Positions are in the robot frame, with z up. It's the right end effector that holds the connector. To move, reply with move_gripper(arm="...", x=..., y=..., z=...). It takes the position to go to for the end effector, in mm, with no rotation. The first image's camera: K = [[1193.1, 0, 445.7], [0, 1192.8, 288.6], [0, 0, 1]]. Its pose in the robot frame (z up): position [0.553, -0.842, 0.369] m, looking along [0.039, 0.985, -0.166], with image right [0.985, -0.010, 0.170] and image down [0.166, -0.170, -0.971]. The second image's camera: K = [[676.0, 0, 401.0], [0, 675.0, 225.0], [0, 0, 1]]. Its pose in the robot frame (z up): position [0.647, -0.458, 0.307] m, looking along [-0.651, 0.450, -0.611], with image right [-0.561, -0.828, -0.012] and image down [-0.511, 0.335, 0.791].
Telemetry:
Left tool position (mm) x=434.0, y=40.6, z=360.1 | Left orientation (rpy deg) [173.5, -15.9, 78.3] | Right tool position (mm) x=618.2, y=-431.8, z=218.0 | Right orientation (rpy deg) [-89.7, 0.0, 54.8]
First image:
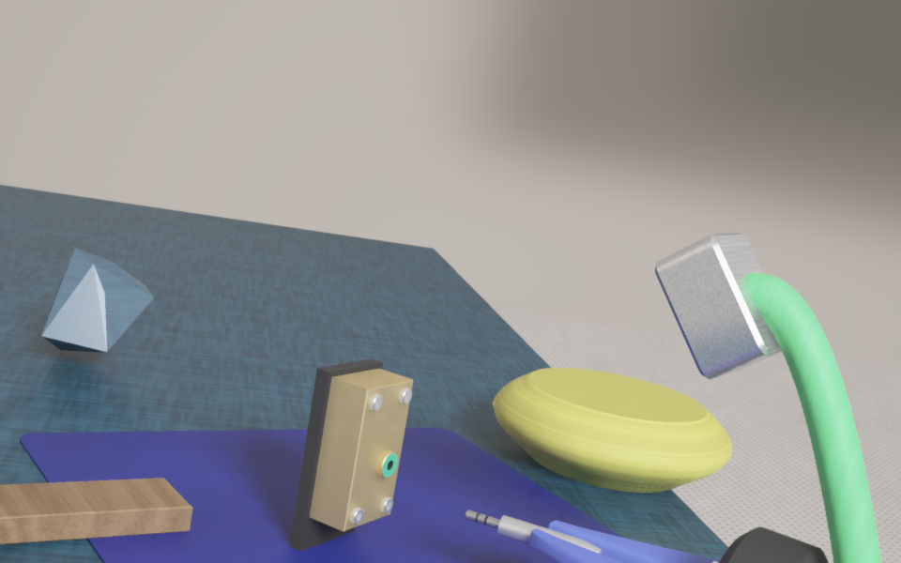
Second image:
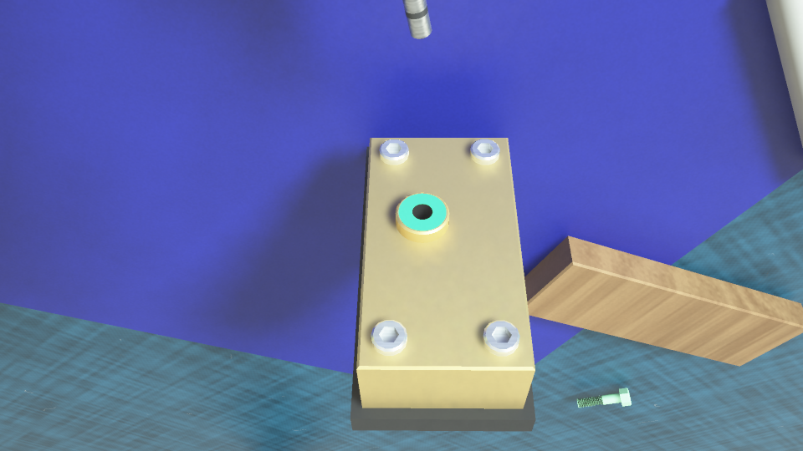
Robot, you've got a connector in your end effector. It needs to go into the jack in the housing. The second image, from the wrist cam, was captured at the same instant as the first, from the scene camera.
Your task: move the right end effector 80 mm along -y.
move_gripper(arm="right", x=618.2, y=-511.8, z=218.0)
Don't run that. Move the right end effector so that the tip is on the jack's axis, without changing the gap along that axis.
move_gripper(arm="right", x=618.0, y=-432.2, z=225.4)
